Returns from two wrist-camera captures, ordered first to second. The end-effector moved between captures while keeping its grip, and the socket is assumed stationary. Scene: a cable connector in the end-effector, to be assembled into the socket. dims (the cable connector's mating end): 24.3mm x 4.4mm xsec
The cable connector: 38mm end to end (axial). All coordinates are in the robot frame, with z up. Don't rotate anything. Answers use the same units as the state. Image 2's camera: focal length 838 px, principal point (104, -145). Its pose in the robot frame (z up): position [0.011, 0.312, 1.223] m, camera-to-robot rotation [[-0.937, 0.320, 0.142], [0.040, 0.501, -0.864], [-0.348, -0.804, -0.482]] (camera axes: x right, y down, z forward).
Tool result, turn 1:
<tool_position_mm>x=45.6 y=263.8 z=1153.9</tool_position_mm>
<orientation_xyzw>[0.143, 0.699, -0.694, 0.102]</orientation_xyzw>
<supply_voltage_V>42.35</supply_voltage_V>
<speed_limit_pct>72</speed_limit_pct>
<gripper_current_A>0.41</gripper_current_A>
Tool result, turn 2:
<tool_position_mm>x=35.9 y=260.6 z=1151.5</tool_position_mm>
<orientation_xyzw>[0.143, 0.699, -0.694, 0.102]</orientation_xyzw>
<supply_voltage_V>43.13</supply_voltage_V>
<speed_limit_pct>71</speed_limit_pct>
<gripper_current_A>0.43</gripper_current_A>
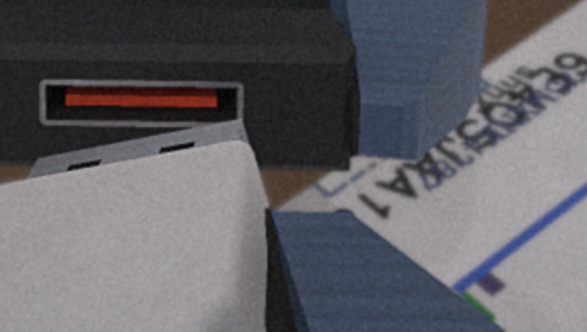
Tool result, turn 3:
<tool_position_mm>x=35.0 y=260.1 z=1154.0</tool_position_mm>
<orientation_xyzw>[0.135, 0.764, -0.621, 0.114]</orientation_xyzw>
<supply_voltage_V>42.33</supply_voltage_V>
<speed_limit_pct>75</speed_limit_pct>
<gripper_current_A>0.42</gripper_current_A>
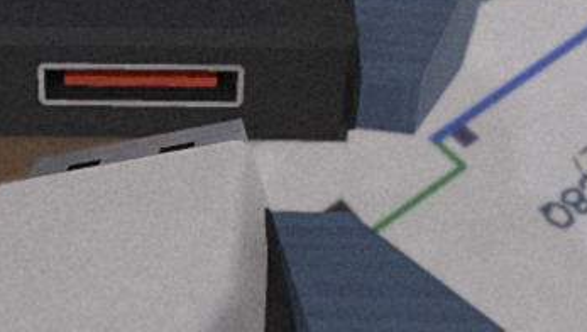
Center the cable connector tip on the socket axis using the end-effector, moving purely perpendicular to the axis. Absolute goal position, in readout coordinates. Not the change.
x=35.0 y=260.1 z=1154.0
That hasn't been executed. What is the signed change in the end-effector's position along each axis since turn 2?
x=-0.9 y=-0.5 z=2.5
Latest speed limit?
75%
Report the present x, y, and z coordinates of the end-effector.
x=35.0 y=260.1 z=1154.0
